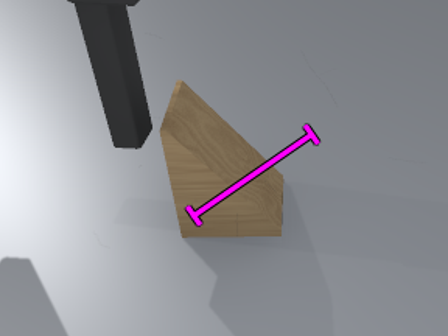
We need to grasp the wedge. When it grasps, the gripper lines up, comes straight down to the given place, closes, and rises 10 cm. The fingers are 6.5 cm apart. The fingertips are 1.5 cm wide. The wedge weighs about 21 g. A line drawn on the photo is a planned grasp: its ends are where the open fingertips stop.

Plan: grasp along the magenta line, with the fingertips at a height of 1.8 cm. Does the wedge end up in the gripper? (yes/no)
no
